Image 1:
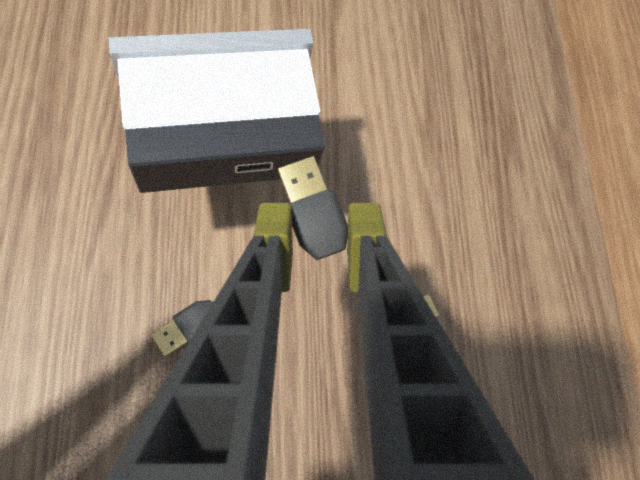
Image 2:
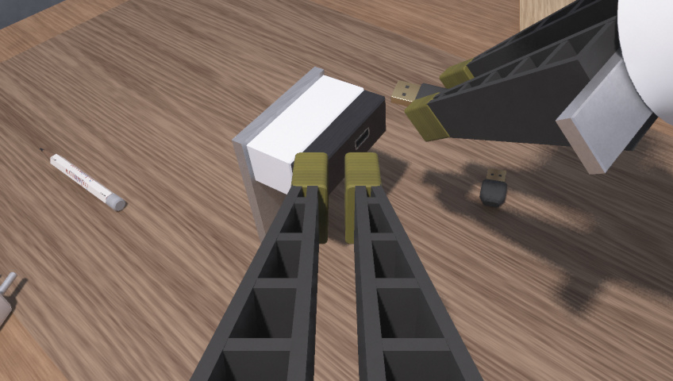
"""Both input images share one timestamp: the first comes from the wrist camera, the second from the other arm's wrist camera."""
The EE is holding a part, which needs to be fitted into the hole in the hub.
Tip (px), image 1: (296, 164)
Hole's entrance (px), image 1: (254, 167)
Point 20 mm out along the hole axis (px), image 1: (261, 217)
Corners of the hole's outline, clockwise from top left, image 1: (237, 166), (271, 163), (270, 169), (237, 172)
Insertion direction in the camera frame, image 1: [-0.18, -0.94, 0.29]
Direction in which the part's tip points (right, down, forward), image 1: [-0.36, -0.92, 0.16]
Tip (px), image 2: (394, 91)
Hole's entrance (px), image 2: (362, 138)
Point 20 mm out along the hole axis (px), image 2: (394, 150)
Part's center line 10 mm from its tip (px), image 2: (413, 95)
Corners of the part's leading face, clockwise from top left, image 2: (398, 79), (398, 86), (390, 102), (390, 96)
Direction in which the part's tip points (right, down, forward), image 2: [-0.93, -0.28, 0.25]
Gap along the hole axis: 14.1 mm
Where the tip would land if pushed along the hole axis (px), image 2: (370, 83)
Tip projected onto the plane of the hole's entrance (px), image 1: (288, 125)
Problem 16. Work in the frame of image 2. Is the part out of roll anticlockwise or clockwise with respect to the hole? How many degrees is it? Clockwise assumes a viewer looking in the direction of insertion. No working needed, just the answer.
8 degrees anticlockwise
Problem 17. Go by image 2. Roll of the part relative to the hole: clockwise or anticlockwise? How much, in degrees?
8 degrees anticlockwise
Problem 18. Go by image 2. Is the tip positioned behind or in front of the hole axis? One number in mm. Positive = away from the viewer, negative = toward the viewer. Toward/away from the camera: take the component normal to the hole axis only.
-12.7
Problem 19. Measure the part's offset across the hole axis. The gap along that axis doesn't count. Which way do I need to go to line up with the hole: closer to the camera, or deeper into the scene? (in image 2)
Deeper into the scene.
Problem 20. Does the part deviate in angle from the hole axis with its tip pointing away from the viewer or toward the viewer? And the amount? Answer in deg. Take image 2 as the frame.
12 degrees toward
